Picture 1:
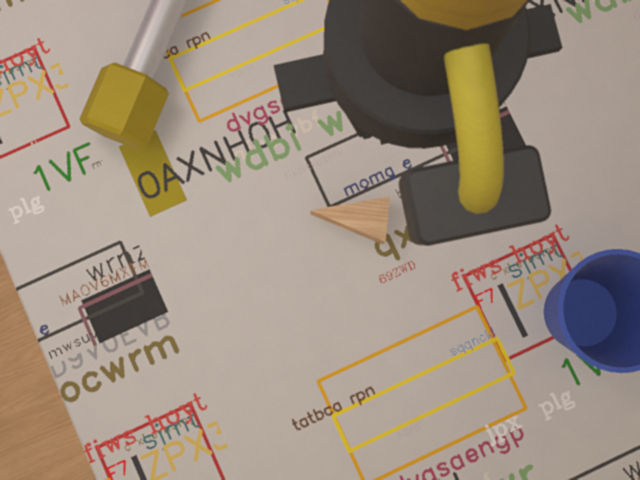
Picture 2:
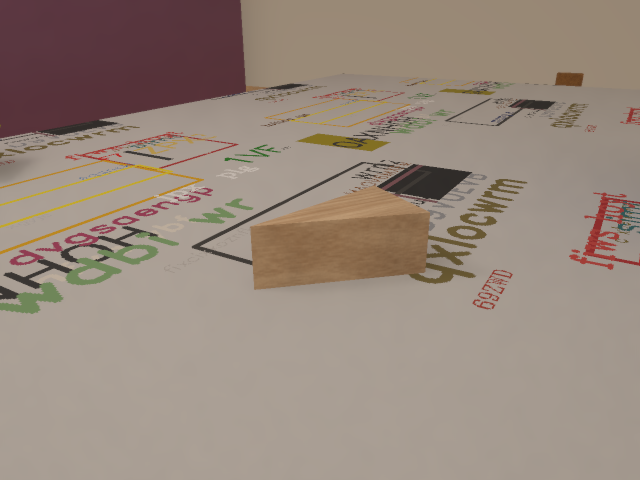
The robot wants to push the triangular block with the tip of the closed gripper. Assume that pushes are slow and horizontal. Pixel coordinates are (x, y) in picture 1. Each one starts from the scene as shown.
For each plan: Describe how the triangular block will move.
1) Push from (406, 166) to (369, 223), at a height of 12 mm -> It slides, and turns clockwise by about 55° (seen from above).
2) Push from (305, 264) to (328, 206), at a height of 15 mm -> It slides, and turns clockwise by about 35° (seen from above).
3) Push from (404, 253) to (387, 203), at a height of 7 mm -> It slides, and turns counterclockwise by about 20° (seen from above).
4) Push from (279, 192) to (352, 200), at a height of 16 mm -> It slides along with almost no turn.
